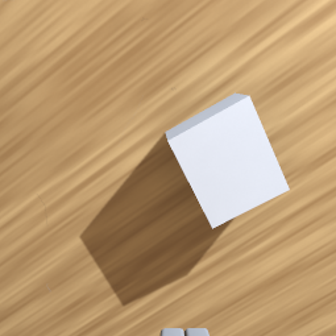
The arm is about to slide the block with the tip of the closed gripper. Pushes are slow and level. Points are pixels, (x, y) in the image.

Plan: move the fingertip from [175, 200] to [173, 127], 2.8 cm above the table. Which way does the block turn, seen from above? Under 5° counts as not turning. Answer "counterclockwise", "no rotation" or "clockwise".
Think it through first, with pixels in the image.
In the image, it goes mostly up.
The center of mass is at [224, 159].
The push's line passes left of the center of mass.
Pushing up, left of the center of mass, turns it clockwise.
Answer: clockwise
